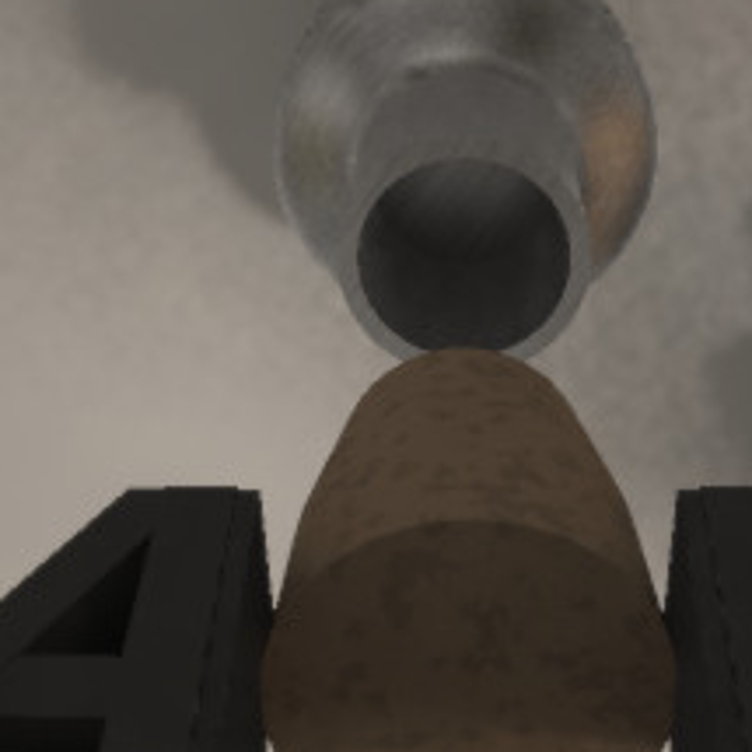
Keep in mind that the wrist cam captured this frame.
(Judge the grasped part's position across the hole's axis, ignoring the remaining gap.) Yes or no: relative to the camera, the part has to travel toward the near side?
No
